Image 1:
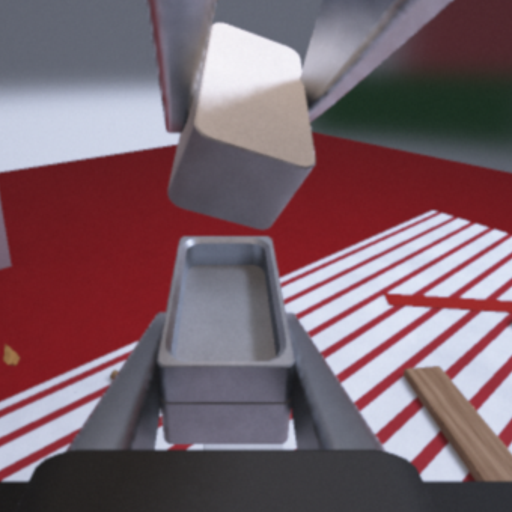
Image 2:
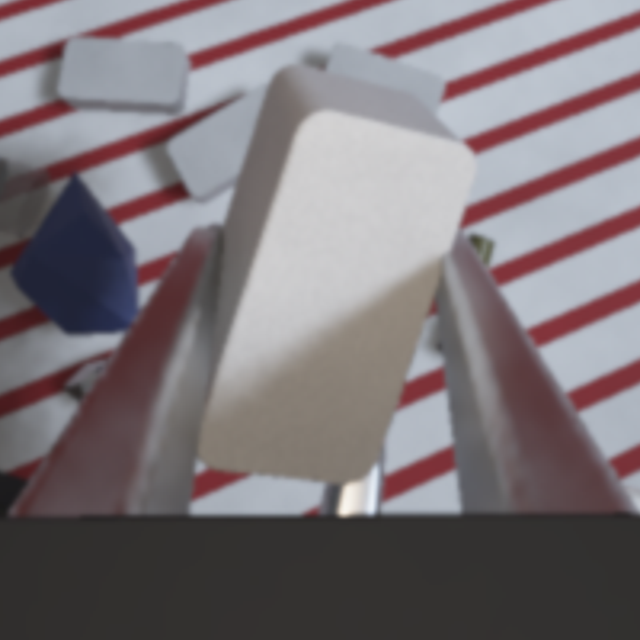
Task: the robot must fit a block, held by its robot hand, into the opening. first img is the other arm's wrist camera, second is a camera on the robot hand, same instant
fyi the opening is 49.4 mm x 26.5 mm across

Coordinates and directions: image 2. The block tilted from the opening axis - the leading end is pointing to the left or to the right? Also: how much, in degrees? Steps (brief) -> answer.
Leading end at (305,228)
20 mm back along its center line: (337,302)
If it were straight, that would be at (302,230)
The difference has a component of 36.0 px to the right
At about 7.81 px/mm, that's 36.0 / 7.81 = 4.6 mm
Its tail end leans asin(4.6 / 20) = 13° that way, so its leading end points to the left
=> Left, 13°
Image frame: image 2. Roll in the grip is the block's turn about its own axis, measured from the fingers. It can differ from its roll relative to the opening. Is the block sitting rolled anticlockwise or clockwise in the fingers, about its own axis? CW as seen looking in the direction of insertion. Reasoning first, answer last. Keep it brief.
Across its leading end, its midline runs from (225,212) to (381,244)
Square in the fingers, that would run from (221,238) to (385,219)
So it's rolled about 18° clockwise
=> Clockwise
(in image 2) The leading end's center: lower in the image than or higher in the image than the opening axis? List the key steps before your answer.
Leading end at (305,228), opening at (303,249)
Gap along the axis ≈ 41.0 mm
Pushed straight in, it lands at (310,226)
Its miss has a component of 23.2 px toward the top of the picture
Scale that way ≈ 5.49 px/mm
Offset = 23.2 / 5.49 = 4.2 mm
=> Higher
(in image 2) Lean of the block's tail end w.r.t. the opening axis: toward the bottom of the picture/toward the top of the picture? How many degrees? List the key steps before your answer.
Leading end at (305,228)
20 mm back along its center line: (337,302)
If it were straight, that would be at (302,230)
The difference has a component of 72.8 px toward the bottom of the picture
At about 8.4 px/mm, that's 72.8 / 8.4 = 8.7 mm
Its tail end leans asin(8.7 / 20) = 26° that way, so its leading end points toward the top of the picture
=> Down, 26°
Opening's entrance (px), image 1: (225,286)
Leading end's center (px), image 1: (226,147)
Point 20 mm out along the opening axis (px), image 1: (225,226)
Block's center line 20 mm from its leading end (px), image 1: (256,86)
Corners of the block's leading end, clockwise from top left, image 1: (191,82), (268,108), (273,234), (164,204)
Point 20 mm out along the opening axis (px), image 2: (300,253)
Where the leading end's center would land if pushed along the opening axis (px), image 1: (226,277)
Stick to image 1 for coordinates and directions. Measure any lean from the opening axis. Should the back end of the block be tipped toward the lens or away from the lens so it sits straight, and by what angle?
Away from the lens, 22°
